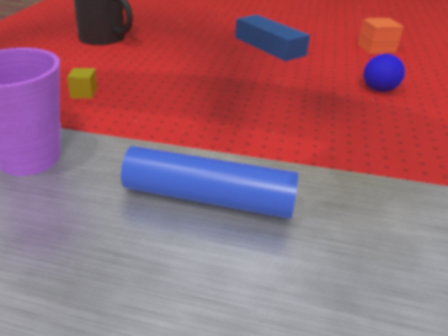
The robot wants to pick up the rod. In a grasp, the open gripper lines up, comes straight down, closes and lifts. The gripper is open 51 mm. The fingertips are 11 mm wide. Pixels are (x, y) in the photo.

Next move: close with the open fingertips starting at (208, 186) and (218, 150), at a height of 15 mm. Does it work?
No
